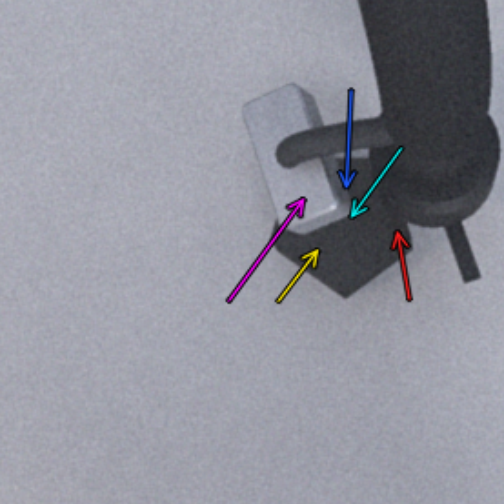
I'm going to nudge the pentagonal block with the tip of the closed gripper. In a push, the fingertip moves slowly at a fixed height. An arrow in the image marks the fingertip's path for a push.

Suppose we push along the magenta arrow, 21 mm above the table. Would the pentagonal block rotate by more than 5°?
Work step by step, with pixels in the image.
The push goes from (228, 300) to (303, 199).
In the image, it goes mostly up.
The center of mass is at (343, 223).
The push's line passes left of the center of mass.
Pushing up, left of the center of mass, turns it clockwise.
Answer: Yes.
